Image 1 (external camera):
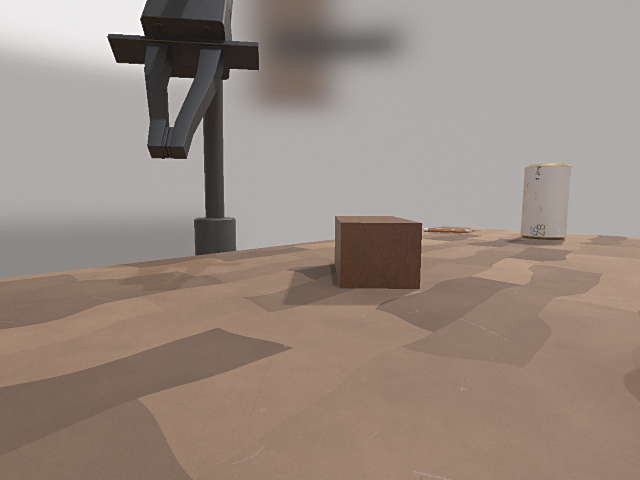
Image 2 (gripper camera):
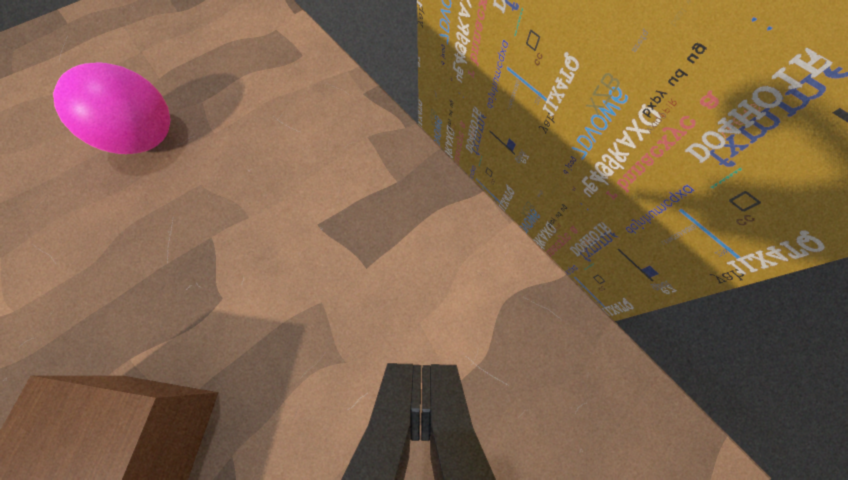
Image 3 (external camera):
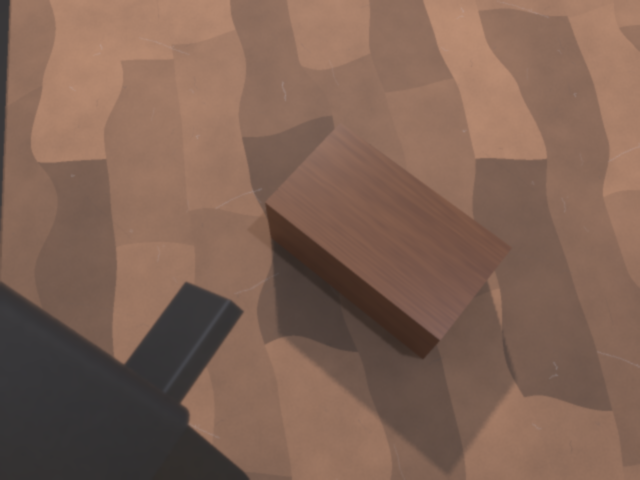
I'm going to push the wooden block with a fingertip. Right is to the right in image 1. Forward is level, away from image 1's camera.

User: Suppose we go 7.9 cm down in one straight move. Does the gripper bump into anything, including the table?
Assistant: No
